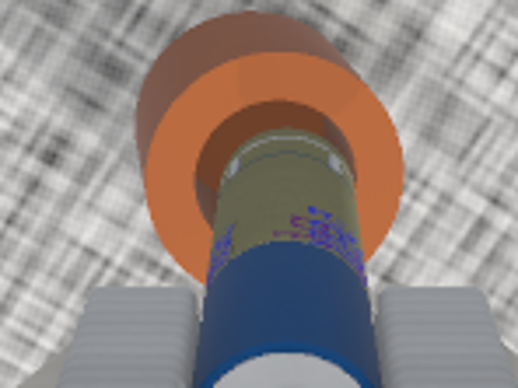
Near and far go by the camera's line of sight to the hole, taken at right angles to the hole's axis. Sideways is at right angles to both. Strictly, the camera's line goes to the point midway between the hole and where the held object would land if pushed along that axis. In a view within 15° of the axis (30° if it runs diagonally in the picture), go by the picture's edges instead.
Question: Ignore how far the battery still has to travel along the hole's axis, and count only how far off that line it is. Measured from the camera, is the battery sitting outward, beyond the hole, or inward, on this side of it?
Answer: Inward
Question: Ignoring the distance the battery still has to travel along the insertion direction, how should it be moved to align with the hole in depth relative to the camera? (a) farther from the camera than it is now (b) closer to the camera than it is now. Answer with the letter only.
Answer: a
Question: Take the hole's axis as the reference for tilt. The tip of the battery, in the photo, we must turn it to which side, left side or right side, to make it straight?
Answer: left
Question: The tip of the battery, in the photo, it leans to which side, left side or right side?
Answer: right
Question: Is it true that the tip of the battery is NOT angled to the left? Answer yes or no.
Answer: yes
